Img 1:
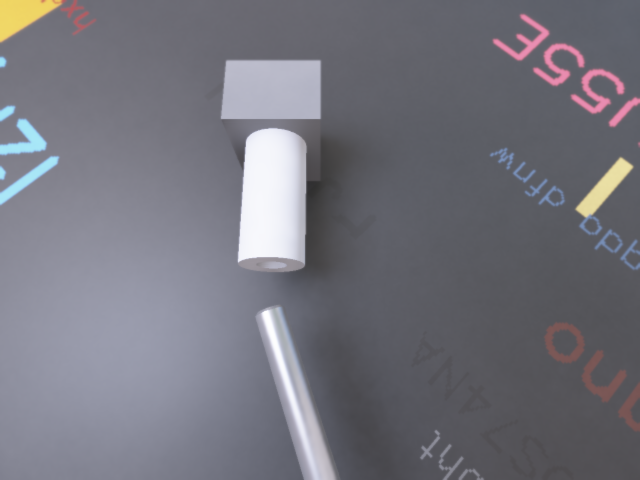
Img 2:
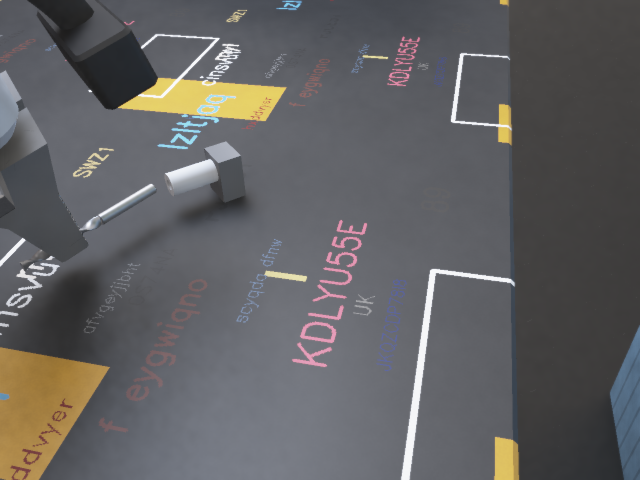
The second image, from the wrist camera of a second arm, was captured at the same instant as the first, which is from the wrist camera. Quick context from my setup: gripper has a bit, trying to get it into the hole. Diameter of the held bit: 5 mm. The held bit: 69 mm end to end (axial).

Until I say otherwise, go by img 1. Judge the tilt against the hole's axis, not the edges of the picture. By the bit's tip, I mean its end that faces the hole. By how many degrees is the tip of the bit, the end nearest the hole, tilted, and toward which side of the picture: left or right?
19.4° to the left
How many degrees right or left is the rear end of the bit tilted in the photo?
19.4° right.
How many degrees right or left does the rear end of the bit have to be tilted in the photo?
19.4° left.
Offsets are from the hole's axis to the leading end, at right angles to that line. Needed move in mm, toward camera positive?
-1.2 mm
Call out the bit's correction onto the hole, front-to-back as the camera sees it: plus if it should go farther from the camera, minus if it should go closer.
+1.2 mm
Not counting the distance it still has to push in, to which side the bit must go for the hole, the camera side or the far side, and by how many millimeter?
To the far side, 1.2 mm.
